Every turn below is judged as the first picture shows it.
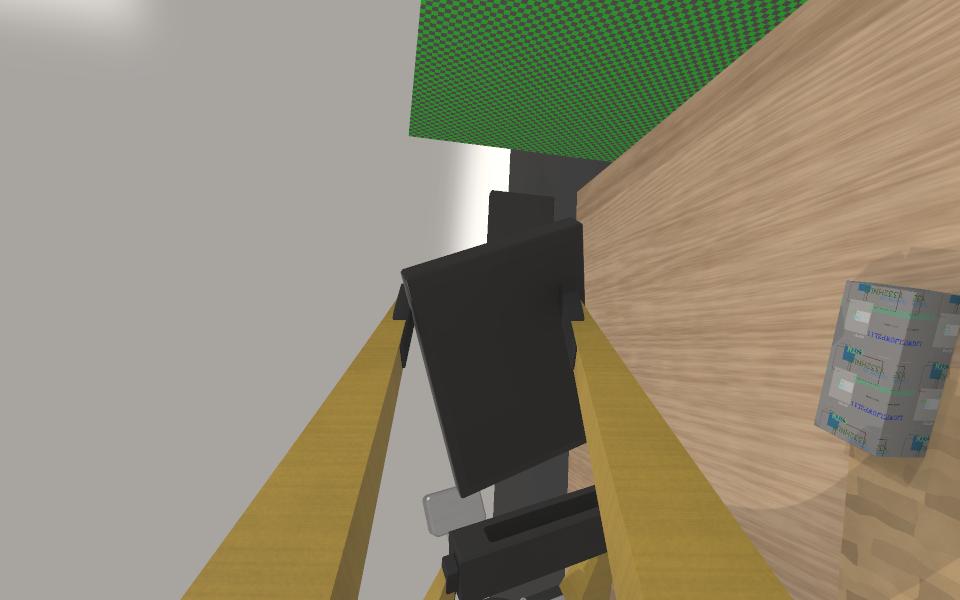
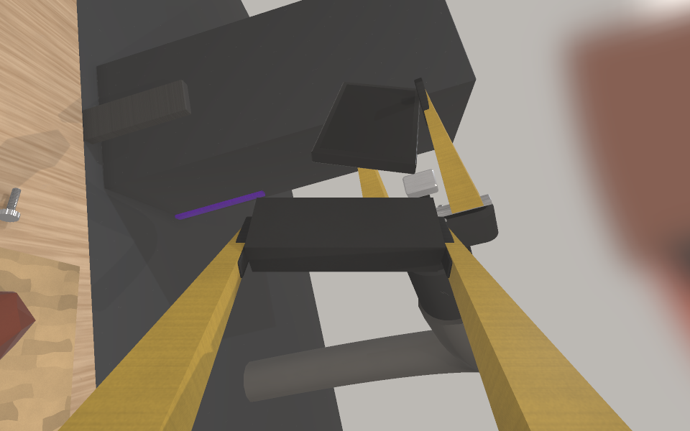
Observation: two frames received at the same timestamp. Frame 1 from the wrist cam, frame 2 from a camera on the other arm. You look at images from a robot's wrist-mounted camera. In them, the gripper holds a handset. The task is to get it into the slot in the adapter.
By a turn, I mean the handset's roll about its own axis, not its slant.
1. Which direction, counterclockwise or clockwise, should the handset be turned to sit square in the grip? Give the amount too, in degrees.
Clockwise, 24 deg
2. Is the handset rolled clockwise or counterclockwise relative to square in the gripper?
Counterclockwise
